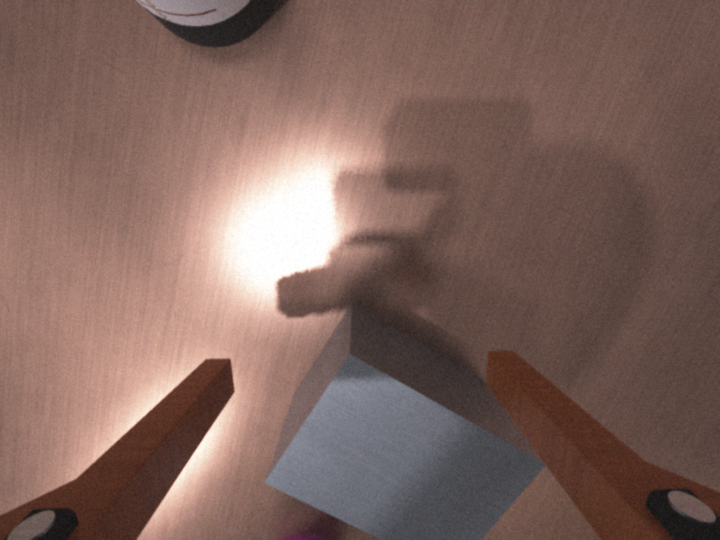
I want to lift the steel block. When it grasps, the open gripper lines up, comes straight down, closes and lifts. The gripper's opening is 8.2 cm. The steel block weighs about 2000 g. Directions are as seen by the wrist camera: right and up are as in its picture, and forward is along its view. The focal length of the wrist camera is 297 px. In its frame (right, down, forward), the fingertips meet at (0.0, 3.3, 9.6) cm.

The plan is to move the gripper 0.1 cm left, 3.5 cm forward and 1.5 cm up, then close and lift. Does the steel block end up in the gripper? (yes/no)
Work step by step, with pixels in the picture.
Open fingertips: (263, 314) and (450, 309)
Their height above the table: 1.7 cm
Way in: clear.
The fingers overlap it by 3.6 cm from their tips.
They meet a corner or a slope.
That's too steep for friction to hold.
Answer: no
